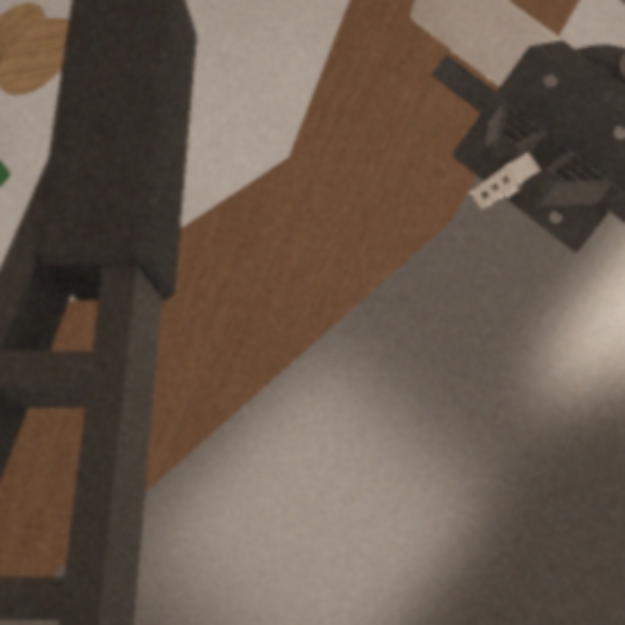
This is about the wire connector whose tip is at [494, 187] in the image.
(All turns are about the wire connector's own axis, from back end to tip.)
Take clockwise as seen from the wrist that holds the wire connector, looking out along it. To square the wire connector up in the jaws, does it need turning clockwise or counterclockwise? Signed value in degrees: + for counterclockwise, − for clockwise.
-17
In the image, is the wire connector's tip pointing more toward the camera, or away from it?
Toward
